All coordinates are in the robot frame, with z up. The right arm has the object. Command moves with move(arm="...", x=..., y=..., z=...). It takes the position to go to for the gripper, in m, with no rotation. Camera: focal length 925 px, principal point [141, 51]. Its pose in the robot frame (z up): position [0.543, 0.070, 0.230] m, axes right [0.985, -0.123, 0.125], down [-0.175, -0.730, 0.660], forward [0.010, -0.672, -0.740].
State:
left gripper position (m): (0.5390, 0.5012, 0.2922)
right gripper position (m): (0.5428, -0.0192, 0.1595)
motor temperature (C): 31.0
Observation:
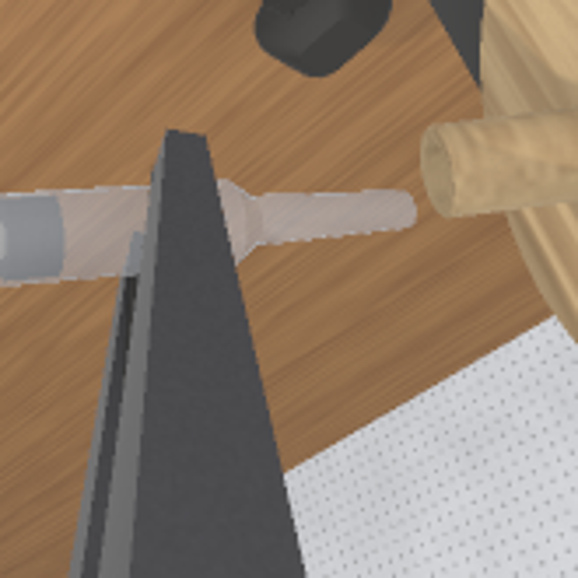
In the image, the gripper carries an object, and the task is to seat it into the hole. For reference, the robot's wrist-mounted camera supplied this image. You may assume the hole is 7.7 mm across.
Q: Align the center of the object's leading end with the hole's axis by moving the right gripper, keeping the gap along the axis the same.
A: move(arm="right", x=0.5432, y=-0.0148, z=0.1576)
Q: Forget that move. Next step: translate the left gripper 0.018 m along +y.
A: move(arm="left", x=0.5390, y=0.5192, z=0.2922)
